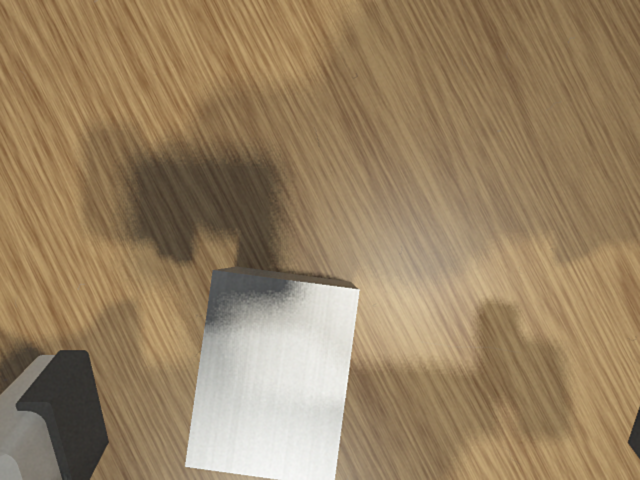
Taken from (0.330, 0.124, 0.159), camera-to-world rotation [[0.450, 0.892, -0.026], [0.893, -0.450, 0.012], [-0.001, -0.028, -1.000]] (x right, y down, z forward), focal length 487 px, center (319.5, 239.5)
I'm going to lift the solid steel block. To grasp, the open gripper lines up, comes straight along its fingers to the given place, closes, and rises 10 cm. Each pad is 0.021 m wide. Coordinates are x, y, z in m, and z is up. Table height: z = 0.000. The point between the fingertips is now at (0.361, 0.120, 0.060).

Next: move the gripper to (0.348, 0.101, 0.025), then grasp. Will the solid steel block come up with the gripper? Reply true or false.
true

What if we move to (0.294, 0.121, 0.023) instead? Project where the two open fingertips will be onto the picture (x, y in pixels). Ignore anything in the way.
(58, 142) and (447, 142)
